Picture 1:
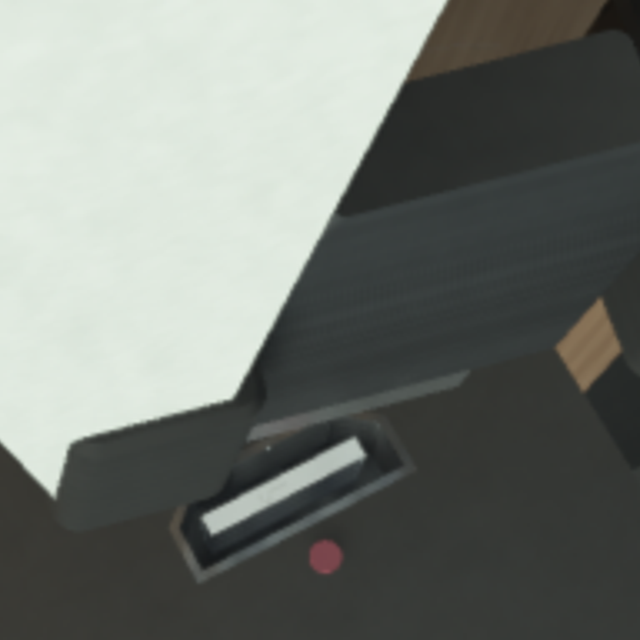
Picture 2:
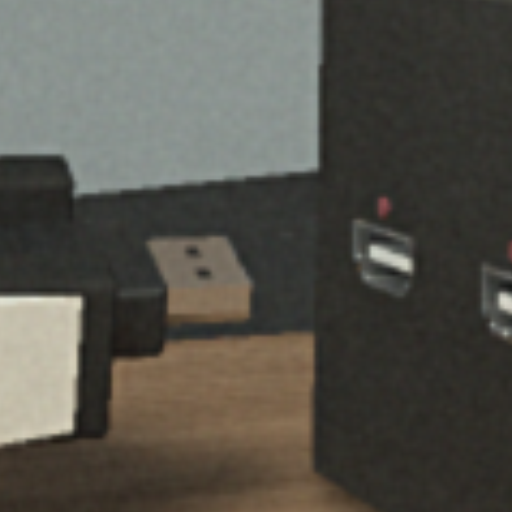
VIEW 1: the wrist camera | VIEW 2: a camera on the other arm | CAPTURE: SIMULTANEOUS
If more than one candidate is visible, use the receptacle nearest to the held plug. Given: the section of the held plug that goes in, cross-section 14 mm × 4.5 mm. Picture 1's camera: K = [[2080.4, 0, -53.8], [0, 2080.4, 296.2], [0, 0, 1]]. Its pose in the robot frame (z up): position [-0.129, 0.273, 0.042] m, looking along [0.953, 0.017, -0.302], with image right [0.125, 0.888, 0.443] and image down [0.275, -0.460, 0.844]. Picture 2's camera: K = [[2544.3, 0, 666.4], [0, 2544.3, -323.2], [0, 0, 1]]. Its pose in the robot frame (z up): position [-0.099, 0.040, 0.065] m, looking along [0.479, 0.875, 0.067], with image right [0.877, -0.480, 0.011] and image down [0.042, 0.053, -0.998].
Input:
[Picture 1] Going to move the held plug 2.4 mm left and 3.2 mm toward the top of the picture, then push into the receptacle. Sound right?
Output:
No. That move goes the wrong way. Swing the held plug's back end 7° left and 3° toward the bottom of the picture, pivoting on its leading end. Twist it 11° counterclockwise, as seen from its back end. Move the held plug 2.4 mm left and 3.2 mm toward the bottom of the picture. Then guide it straight in.
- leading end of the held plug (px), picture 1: (330, 381)
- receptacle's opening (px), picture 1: (283, 483)
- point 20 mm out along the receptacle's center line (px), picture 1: (294, 415)
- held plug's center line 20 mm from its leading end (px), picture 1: (399, 263)
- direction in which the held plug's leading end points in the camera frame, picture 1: [0.00, 0.33, 0.94]
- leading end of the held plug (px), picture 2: (238, 281)
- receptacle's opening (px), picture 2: (383, 259)
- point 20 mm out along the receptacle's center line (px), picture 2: (198, 272)
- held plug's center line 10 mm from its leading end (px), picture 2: (140, 285)
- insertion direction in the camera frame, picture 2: [0.88, 0.04, 0.48]
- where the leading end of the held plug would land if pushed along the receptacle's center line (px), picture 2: (370, 271)
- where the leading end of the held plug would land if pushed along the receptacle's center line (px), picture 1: (318, 434)
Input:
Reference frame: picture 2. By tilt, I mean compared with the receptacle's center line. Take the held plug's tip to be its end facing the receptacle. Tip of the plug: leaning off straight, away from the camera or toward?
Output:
Toward
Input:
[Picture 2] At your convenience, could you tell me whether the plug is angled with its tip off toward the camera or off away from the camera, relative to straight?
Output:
Toward
